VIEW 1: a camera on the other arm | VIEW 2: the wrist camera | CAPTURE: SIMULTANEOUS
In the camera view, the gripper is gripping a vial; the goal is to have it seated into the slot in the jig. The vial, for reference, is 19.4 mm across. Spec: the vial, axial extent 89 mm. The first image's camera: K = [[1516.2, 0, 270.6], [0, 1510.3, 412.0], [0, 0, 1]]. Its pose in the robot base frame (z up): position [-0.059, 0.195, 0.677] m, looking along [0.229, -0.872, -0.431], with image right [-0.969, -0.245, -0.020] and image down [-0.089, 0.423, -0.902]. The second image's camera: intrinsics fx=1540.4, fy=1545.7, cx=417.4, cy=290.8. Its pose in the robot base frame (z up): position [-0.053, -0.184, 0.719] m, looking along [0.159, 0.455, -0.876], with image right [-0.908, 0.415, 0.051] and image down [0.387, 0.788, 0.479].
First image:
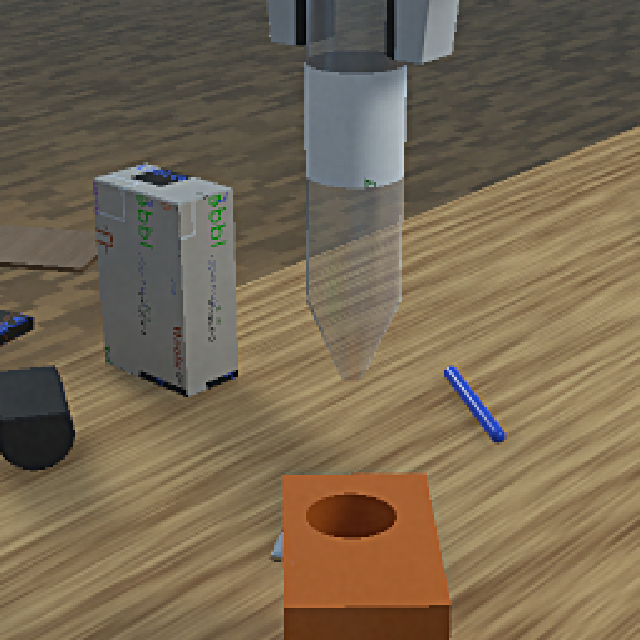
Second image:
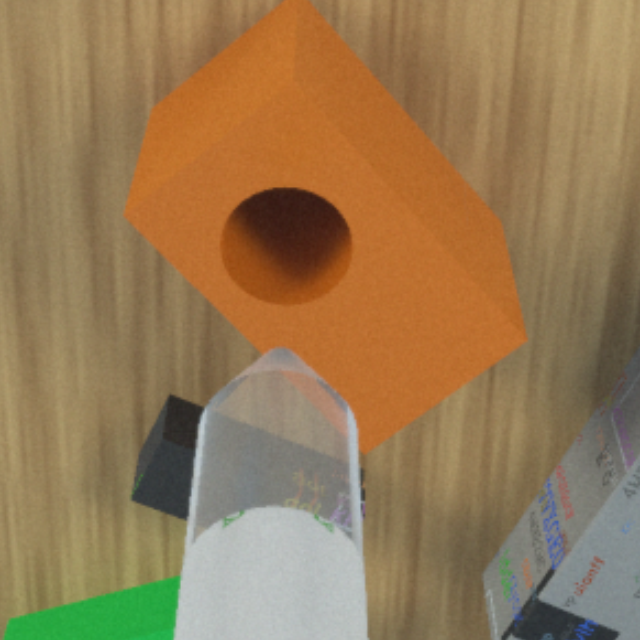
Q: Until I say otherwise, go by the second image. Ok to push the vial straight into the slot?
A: Yes. It's lined up and straight, so slide it straight in.
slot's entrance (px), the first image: [351, 515]
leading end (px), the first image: [352, 376]
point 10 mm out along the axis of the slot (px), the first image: [351, 475]
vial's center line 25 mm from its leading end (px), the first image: [353, 265]
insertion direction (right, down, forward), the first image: [0.02, 0.90, 0.43]
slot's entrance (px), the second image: [286, 247]
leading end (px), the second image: [280, 363]
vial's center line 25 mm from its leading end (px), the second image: [276, 474]
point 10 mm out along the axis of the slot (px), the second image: [285, 278]
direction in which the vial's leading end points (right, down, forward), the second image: [-0.06, -0.48, 0.88]
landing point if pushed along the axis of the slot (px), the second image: [286, 246]
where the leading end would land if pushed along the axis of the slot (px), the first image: [351, 515]
